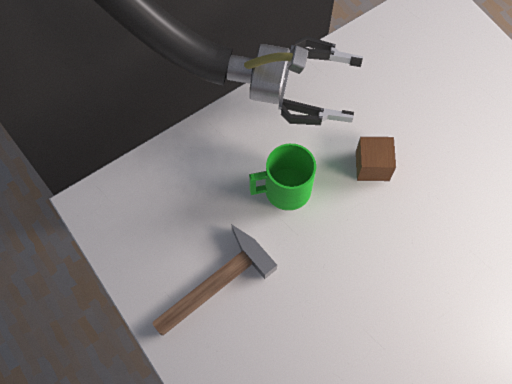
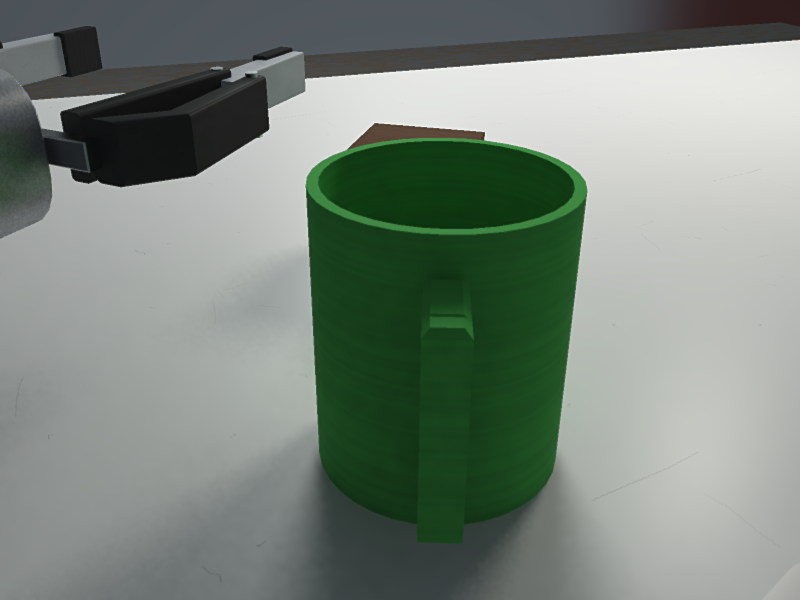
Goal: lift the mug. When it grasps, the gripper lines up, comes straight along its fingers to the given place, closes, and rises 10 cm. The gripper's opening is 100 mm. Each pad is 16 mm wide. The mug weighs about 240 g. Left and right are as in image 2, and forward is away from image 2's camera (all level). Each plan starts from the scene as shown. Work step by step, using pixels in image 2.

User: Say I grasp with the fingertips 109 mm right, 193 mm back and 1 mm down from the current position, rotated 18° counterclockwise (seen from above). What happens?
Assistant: Open fingertips: (253, 223) and (668, 247)
Their height above the table: 99 mm
Way in: clear.
Between the pads: nothing. They close 6 mm short of it.
Answer: The fingers miss it, and close on air.

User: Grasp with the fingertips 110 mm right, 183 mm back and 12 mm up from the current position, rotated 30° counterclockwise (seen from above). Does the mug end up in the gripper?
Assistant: Open fingertips: (252, 176) and (659, 166)
Their height above the table: 111 mm
Way in: clear.
Between the pads: nothing. They close 7 mm to the side of it.
Answer: No

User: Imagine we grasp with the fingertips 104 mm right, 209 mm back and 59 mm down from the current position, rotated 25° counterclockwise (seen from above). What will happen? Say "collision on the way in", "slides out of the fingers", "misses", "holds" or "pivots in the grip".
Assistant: Open fingertips: (237, 464) and (626, 467)
Their height above the table: 41 mm
Way in: clear.
The fingers overlap it by 6 mm from their tips.
Width at the pads: 11 mm
Once gripped, the pads press on it head-on.
Weight: about 240 g
Center of mass: (440, 350)
The pads can hold that.
Answer: holds

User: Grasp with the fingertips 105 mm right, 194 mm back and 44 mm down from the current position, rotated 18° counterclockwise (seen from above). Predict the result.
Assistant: Open fingertips: (251, 371) and (628, 401)
Their height above the table: 56 mm
Way in: clear.
The fingers overlap it by 21 mm from their tips.
Width at the pads: 12 mm
Once gripped, the pads press on it head-on.
Weight: about 240 g
Center of mass: (440, 350)
The pads can hold that.
Answer: It's held firmly, and lifts cleanly.

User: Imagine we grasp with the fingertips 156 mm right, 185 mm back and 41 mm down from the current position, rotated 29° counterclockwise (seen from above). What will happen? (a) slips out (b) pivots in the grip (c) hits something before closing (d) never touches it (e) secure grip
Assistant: Open fingertips: (439, 364) and (799, 353)
Their height above the table: 59 mm
Way in: a finger hits the mug at (449, 392).
Answer: c

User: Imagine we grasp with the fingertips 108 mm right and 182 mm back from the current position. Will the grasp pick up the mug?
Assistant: Open fingertips: (281, 182) and (651, 249)
Their height above the table: 100 mm
Way in: clear.
The fingers overlap it by 9 mm from their tips.
They only catch its edge, so the first finger pushes it aside.
Answer: No.
